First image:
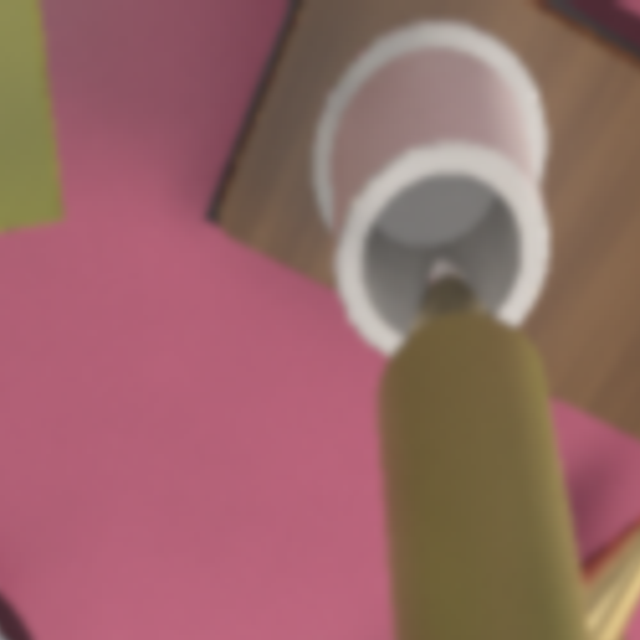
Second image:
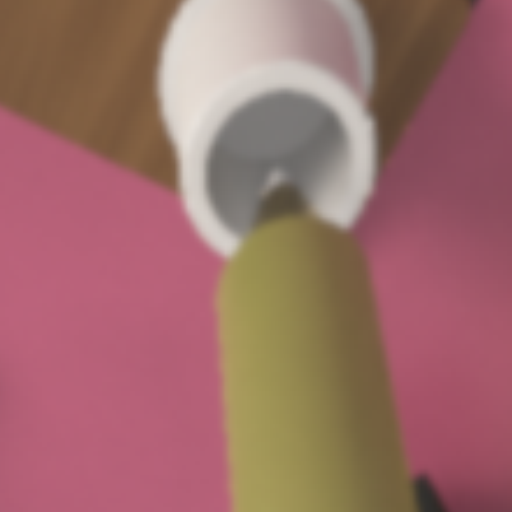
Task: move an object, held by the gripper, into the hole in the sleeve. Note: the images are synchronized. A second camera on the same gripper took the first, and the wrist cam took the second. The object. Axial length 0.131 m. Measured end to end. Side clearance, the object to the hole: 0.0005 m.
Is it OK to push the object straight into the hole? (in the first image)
Yes. It's lined up and straight, so guide it straight in.
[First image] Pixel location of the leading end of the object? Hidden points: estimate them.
(442, 267)
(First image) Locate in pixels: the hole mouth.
(441, 261)
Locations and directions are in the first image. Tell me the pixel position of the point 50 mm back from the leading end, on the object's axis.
(478, 541)
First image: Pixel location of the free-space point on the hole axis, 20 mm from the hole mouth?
(454, 359)
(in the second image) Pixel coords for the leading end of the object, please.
(278, 177)
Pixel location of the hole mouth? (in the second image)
(278, 171)
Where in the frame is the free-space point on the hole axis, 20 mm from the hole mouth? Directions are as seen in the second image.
(289, 259)
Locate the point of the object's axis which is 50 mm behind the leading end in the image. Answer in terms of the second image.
(311, 423)
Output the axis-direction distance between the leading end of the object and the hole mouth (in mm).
1.4 mm
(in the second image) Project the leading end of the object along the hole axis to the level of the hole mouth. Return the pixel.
(277, 171)
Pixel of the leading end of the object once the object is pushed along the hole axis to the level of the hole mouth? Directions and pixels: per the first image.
(442, 261)
